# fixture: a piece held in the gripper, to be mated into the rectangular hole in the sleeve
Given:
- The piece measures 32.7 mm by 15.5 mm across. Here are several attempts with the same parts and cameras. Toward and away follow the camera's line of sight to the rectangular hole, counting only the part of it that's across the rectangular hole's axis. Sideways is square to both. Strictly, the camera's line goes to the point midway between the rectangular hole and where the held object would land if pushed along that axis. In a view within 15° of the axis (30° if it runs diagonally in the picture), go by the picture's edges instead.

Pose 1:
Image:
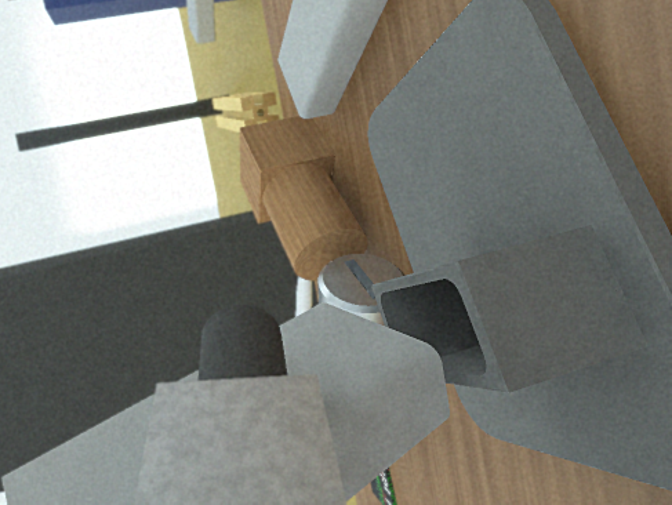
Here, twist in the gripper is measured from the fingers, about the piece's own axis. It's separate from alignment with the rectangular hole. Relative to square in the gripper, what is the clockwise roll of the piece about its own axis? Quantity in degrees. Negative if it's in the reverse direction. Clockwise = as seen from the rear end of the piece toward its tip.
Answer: -12
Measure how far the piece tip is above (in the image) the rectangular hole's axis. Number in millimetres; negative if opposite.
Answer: -2.2
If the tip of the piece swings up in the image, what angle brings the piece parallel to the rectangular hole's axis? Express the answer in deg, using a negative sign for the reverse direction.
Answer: -12
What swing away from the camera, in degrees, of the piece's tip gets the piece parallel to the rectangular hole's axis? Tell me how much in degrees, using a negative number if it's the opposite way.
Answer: -14
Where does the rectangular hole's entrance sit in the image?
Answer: [424, 327]
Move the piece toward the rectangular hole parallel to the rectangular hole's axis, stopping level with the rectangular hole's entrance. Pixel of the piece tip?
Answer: [416, 342]

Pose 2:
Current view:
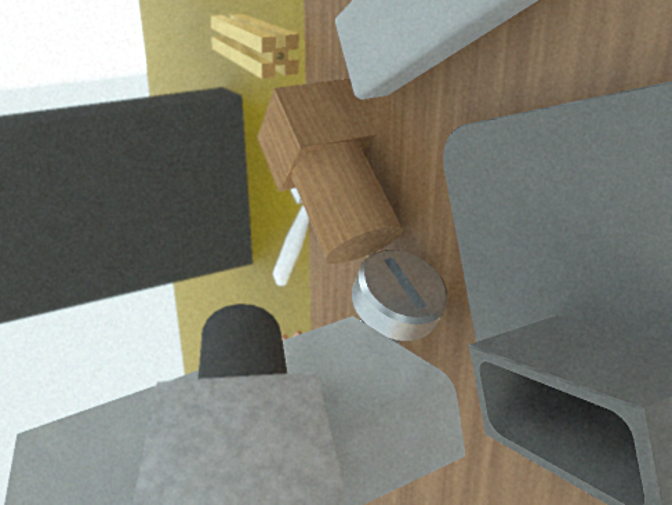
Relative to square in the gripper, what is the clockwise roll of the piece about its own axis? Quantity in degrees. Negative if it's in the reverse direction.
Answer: -14
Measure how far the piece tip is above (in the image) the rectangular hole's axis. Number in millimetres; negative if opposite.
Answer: 16.2
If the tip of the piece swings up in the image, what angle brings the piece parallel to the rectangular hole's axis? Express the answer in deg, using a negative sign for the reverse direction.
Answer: -3
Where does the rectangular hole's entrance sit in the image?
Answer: [548, 424]
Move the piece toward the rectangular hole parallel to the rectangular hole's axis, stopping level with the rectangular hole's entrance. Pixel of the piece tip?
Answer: [510, 340]

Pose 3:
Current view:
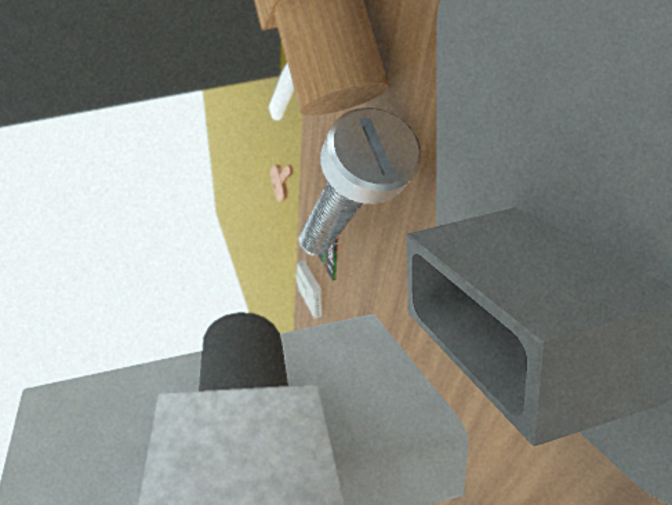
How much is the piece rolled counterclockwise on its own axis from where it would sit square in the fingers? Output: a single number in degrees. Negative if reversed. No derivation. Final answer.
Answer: 0
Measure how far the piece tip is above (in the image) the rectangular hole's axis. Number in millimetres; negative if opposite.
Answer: -8.9
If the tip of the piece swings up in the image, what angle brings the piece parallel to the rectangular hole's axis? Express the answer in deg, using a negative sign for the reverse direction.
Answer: 2
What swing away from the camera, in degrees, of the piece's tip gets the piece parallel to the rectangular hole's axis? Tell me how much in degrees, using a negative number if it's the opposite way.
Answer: -2
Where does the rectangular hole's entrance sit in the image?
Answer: [459, 325]
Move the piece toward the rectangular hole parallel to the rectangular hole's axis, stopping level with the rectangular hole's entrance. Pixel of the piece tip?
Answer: [475, 373]

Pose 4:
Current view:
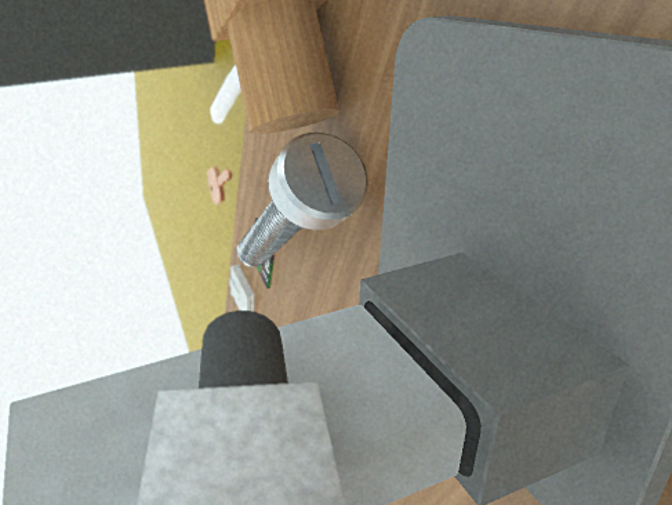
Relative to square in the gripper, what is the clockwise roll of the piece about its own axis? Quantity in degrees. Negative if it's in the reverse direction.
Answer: 4
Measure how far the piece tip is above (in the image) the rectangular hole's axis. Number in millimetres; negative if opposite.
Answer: 0.3
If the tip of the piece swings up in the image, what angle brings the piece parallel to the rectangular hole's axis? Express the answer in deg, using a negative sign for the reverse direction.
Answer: 0
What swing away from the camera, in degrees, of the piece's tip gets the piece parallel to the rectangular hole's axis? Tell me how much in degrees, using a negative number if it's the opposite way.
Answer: 0
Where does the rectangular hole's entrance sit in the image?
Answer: [411, 379]
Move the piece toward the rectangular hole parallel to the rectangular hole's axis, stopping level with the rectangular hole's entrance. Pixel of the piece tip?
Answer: [411, 377]

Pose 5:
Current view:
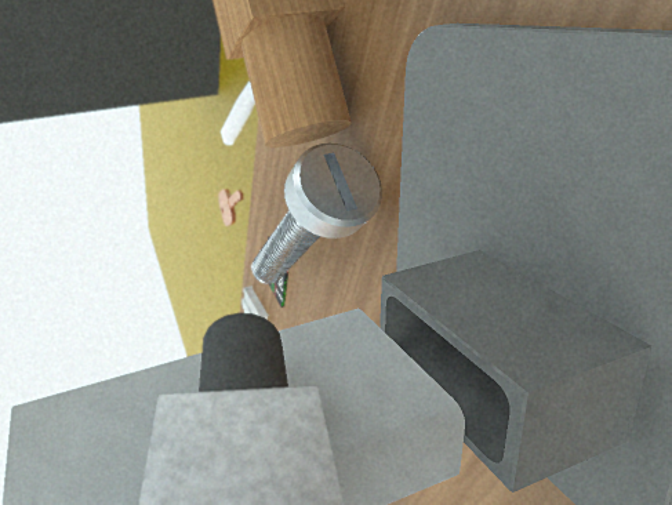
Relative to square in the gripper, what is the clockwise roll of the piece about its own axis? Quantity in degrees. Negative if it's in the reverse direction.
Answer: 0
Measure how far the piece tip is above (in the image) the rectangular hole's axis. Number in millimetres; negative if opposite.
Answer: 0.0
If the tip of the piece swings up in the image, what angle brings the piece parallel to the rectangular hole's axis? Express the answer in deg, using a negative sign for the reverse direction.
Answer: 0
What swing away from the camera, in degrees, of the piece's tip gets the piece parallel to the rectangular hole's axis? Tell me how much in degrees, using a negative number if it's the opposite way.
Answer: 0
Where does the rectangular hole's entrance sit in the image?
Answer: [436, 369]
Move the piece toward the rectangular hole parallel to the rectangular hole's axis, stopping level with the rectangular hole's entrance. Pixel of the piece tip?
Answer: [436, 369]
